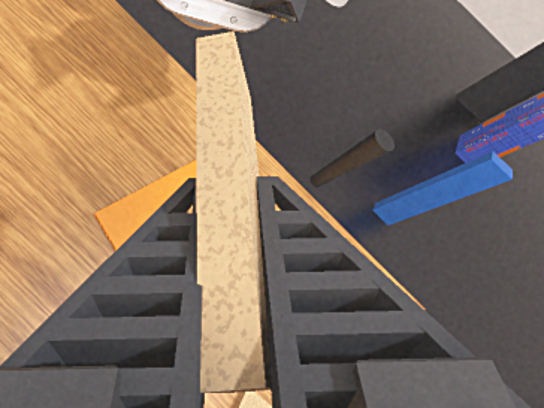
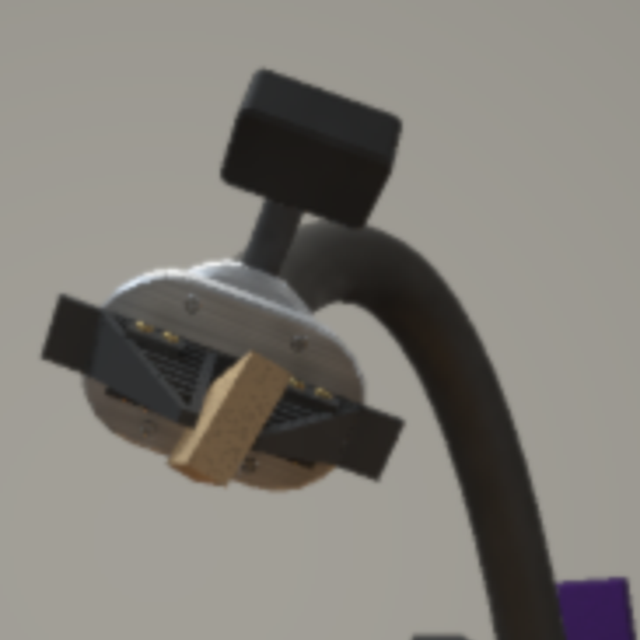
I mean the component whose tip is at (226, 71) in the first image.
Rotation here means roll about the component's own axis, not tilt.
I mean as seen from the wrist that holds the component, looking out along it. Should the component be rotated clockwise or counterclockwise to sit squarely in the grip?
clockwise
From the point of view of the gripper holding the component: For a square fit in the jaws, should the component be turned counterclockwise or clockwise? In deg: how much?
clockwise, 11°
